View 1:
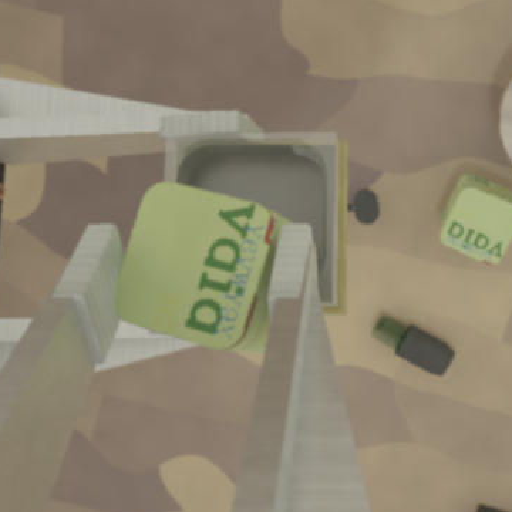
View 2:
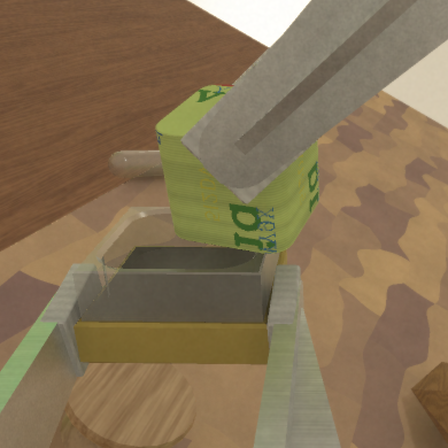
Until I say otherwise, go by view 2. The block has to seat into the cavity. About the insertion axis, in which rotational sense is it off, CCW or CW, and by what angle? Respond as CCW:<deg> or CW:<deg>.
CW:16
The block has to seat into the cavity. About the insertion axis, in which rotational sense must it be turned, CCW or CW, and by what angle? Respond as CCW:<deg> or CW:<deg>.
CCW:16
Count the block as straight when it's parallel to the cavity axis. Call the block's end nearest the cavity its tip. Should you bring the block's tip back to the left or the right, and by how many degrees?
The left, 3°
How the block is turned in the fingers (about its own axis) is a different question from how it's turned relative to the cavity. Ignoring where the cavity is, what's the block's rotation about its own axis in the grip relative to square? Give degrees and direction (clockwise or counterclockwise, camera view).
16° clockwise
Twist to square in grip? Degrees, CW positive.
-16°
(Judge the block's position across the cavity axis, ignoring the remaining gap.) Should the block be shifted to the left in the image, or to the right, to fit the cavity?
It should be shifted to the left.
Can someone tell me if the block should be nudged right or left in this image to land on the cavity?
It should be nudged left.
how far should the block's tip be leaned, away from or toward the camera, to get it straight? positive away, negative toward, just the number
-11°
